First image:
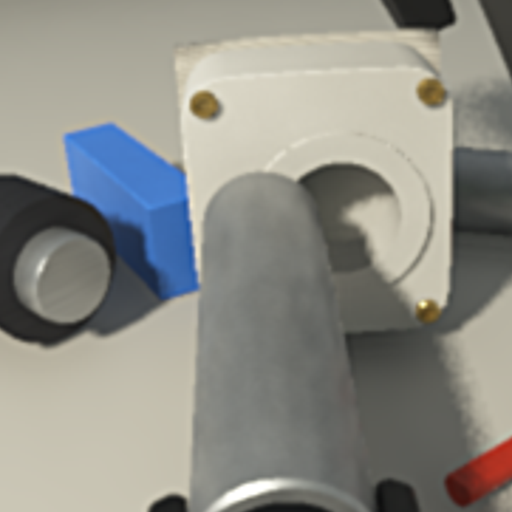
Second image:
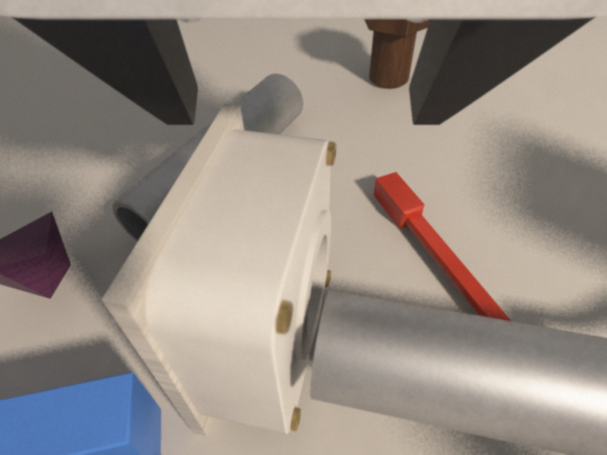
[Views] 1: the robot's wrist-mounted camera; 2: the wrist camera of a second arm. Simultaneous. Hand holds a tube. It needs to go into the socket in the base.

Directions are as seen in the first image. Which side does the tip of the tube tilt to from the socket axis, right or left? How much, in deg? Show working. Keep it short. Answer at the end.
Tip at (261, 225)
50 mm back along its center line: (270, 337)
If it were straight, that would be at (270, 337)
The difference has a component of 0.0 px left
At about 5.53 px/mm, that's 0.0 / 5.53 = 0.0 mm
Its back end leans asin(0.0 / 50) = 0° that way
Final answer: 0°
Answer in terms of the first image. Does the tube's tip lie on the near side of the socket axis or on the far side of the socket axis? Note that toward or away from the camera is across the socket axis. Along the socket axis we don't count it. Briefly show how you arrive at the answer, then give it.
The first image: tip at (261, 225), socket at (340, 219)
The second image: tip at (321, 342), socket at (318, 284)
Let g be the gap along the axis, d the offset away from the first image's camera, and s the offset to the right in the first image
s ≈ -17.9 mm
In the first image it looks -2.8 mm out along the axis: 0.41 g + 0.91 d + 0.09 s = -2.8
In the second image it looks 3.1 mm out along the axis: 0.99 g + 0.1 d + 0.05 s = 3.1
Solving: g = 4.4 mm, d = -3.3 mm
Final answer: Near side
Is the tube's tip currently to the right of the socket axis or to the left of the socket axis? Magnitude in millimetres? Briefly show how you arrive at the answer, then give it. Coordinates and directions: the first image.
Tip at (261, 225), socket at (340, 219)
Gap along the axis ≈ 4.4 mm
Pushed straight in, it lands at (261, 218)
Its miss has a component of 78.4 px left
Scale that way ≈ 4.38 px/mm
Offset = 78.4 / 4.38 = 17.9 mm
Final answer: Left, 17.9 mm
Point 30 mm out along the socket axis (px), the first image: (355, 278)
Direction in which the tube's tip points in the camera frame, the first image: [-0.01, -0.64, 0.77]
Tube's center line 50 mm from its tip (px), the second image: (535, 384)
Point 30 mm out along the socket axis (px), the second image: (427, 302)
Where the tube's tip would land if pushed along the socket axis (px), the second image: (303, 339)
